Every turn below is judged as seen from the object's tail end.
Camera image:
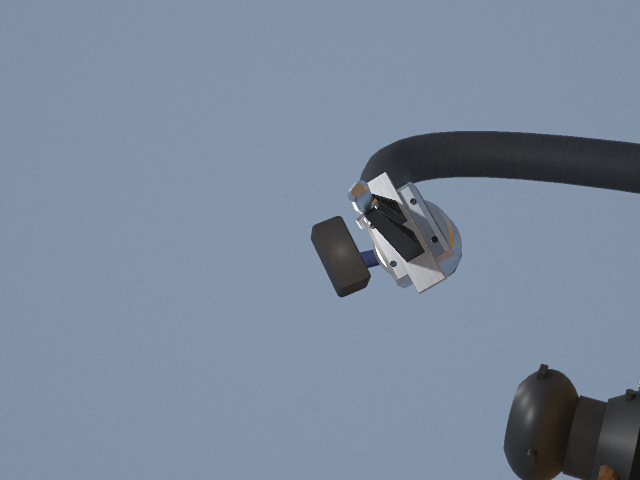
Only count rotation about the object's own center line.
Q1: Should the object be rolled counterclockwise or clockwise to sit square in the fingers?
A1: Counterclockwise
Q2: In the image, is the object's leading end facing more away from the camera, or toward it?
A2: Toward
